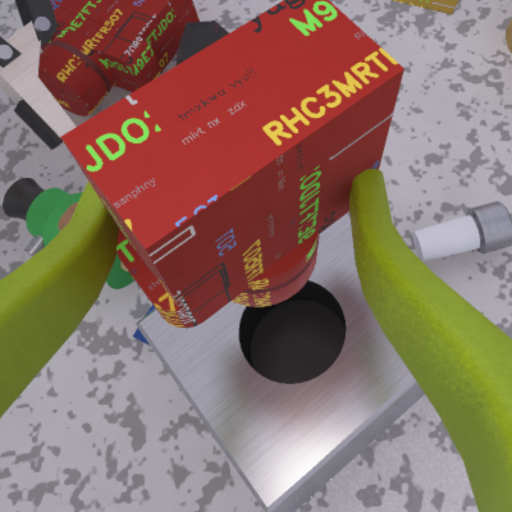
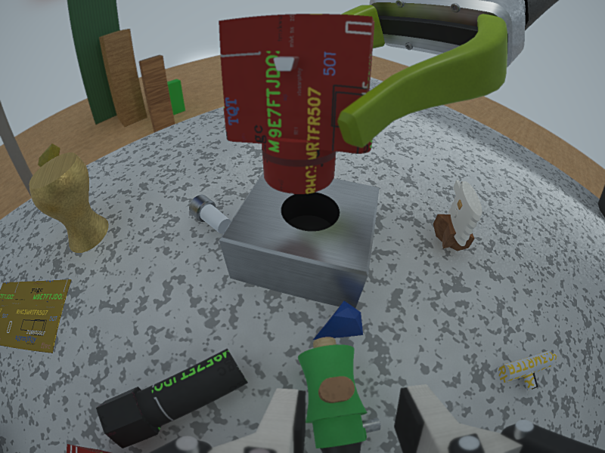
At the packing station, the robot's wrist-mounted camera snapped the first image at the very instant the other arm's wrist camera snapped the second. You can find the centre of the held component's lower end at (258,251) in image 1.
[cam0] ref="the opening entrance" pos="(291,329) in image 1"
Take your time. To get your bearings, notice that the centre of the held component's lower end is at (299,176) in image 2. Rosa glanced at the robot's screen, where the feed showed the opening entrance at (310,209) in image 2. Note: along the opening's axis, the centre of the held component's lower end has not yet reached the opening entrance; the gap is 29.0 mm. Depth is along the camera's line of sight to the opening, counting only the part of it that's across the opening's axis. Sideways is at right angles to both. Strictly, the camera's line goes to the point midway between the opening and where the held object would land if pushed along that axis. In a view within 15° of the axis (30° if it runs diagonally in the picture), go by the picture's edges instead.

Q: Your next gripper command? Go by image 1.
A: Tilt the held component's rear end 5 degrees to the left and 6 degrees away from the viewer, pivoting on its tip. Move the held component 12.6 mm toward the viewer. Then push it straight in.
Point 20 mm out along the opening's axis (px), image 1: (281,305)
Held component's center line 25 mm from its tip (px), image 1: (252,209)
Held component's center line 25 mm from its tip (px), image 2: (299,121)
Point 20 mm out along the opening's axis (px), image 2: (312,179)
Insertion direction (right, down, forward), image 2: [-0.05, 0.70, 0.71]
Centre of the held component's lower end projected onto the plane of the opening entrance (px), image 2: (297,224)
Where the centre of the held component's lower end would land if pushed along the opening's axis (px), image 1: (275,291)
